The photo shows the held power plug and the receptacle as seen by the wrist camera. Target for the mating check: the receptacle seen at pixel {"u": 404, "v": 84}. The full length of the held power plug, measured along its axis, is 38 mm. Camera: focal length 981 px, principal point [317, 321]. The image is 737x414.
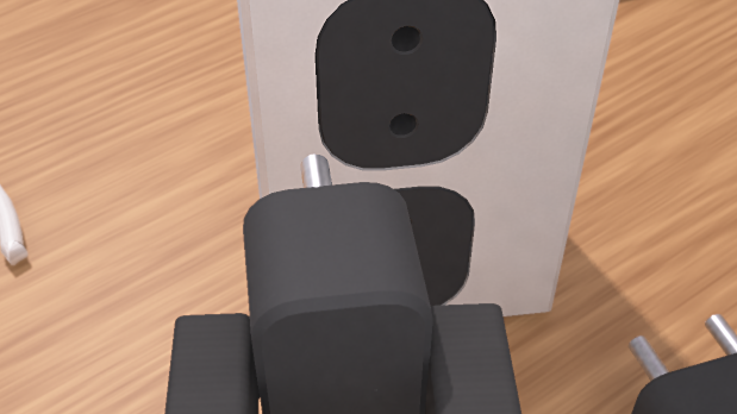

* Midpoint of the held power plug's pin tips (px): [316, 208]
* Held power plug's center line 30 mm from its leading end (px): [338, 352]
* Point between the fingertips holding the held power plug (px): [338, 344]
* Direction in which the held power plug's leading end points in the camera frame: [-0.10, -0.76, 0.64]
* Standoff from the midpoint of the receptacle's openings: 31.6 mm
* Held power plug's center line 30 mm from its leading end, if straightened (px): [338, 352]
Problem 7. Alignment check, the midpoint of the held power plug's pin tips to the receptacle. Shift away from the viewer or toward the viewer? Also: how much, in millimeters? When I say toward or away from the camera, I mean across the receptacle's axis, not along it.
Away, 4.3 mm
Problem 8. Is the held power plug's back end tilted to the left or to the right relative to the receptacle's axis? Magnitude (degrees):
0°
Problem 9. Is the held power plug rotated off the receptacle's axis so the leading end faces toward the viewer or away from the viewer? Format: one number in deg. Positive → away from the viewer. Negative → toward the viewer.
0
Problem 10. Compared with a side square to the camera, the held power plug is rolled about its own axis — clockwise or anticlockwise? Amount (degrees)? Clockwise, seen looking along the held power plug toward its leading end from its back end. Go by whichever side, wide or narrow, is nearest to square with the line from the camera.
Clockwise, 4°
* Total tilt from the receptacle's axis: 0°
